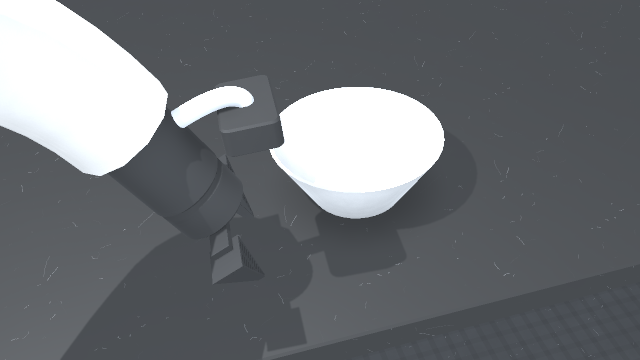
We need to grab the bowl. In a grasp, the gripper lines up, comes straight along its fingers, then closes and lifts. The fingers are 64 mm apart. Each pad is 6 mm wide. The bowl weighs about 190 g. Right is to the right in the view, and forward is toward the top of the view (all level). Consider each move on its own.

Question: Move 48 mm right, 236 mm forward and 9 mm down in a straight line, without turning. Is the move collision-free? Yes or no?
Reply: No

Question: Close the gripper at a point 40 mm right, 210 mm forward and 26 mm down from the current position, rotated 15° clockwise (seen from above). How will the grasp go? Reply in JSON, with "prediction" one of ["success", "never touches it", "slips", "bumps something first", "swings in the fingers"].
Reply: {"prediction": "bumps something first"}

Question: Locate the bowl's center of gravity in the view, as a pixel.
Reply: (355, 165)

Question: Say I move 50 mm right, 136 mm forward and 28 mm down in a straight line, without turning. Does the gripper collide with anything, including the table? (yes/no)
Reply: yes
